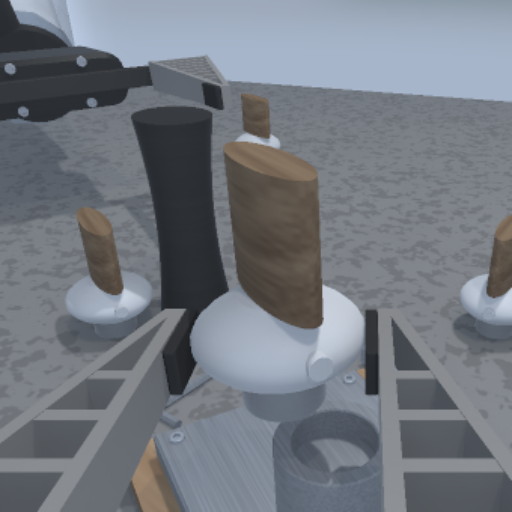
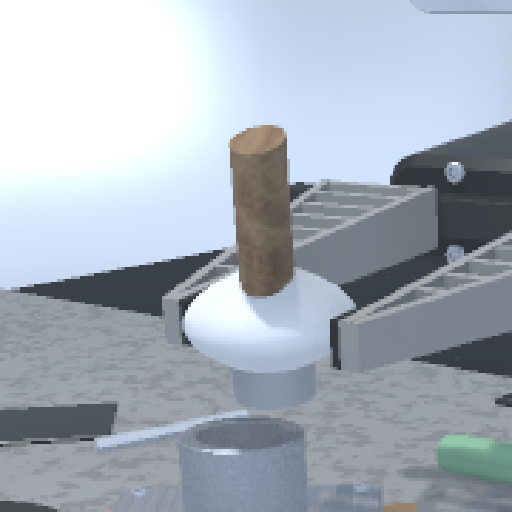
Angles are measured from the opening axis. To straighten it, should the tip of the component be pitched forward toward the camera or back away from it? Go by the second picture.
The tip should be pitched forward toward the camera.
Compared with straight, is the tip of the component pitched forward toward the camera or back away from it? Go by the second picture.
The tip is pitched back away from the camera.
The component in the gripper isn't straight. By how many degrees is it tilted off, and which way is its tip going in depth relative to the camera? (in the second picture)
4.0°, tip away from the camera
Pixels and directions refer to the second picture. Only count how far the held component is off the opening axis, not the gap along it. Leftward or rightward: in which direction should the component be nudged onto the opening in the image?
Leftward
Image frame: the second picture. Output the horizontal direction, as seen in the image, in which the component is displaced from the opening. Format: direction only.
right
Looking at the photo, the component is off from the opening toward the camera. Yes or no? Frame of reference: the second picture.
Yes
